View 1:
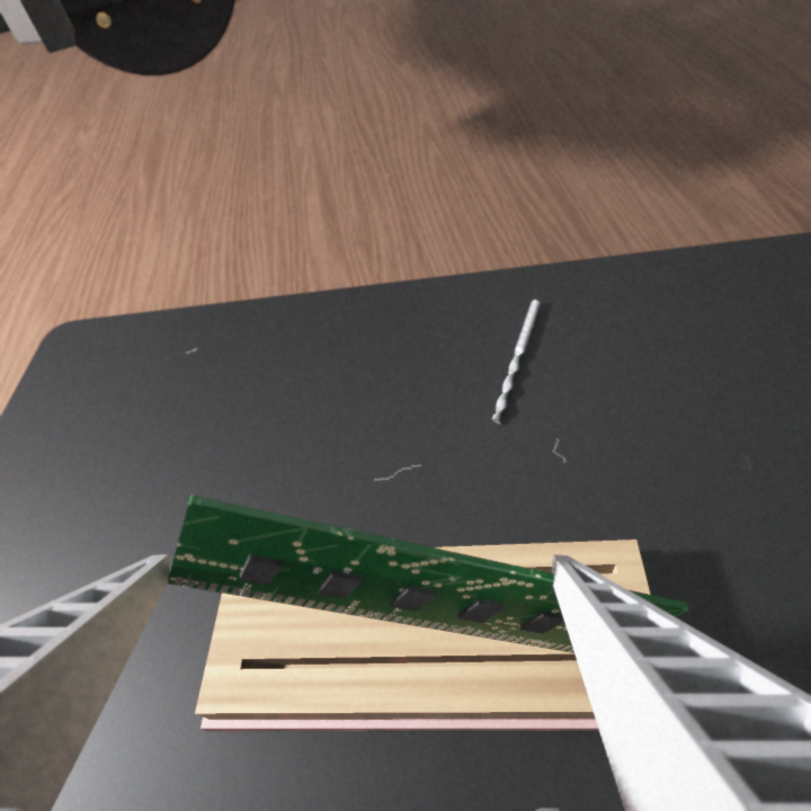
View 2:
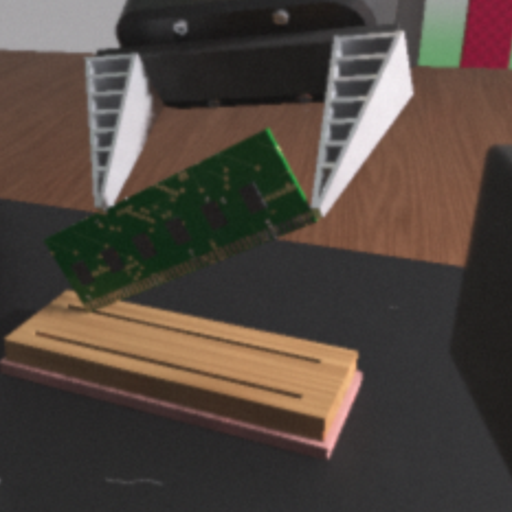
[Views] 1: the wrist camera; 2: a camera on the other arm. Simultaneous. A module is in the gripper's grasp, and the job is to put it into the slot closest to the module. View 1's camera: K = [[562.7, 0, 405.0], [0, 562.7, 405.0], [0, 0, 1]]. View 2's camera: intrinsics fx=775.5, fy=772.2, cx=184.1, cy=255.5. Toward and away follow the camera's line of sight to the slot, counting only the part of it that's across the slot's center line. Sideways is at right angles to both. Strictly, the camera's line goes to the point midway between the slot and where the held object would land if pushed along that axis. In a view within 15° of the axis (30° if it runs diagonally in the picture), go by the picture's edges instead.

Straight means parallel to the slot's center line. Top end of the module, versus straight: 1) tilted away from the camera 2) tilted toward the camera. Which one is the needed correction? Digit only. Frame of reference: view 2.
2
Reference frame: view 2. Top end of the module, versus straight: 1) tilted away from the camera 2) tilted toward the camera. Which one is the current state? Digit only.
1
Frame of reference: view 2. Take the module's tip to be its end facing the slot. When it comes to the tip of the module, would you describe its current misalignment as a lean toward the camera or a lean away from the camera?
Toward
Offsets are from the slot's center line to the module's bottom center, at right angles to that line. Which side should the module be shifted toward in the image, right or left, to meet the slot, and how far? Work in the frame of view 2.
Left, 2 mm
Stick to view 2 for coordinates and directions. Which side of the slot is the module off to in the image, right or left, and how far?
Right, 2 mm
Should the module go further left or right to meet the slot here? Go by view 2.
left
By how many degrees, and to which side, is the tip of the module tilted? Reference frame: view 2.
29° to the right
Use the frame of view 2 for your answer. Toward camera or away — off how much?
3 mm toward the camera.
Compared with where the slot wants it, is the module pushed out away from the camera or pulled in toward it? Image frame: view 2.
Pulled in
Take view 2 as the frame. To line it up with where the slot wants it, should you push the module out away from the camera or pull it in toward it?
Push out
